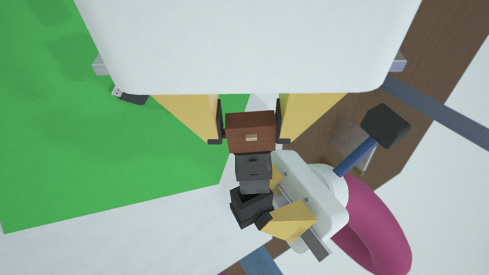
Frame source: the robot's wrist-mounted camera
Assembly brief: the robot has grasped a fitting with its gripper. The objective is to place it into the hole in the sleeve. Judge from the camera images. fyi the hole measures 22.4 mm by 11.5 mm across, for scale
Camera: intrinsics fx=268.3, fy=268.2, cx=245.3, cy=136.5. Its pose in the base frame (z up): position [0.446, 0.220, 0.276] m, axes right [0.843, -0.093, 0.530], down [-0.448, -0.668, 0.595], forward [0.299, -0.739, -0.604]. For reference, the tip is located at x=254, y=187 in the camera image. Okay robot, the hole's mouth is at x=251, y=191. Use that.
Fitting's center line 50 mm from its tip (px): x=252, y=150

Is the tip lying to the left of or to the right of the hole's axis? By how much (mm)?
Right, 2.9 mm

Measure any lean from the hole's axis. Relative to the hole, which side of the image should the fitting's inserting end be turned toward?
Left

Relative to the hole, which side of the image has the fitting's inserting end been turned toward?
Right
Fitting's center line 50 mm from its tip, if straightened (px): x=254, y=149

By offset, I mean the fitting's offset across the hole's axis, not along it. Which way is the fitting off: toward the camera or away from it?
Toward the camera, 3.4 mm.

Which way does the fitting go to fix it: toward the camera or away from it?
Away from the camera, 3.4 mm.

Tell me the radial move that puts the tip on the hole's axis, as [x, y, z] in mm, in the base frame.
[-0.6, 0.3, -4.5]
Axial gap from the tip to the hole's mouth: 13.5 mm

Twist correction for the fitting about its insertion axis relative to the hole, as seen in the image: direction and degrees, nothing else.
counterclockwise 26°
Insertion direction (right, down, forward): [0.03, 0.64, 0.77]

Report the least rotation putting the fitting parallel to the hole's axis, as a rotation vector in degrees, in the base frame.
[0, 0, -2]
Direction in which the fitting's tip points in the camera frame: [0.06, 0.63, 0.78]
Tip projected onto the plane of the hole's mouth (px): x=254, y=195
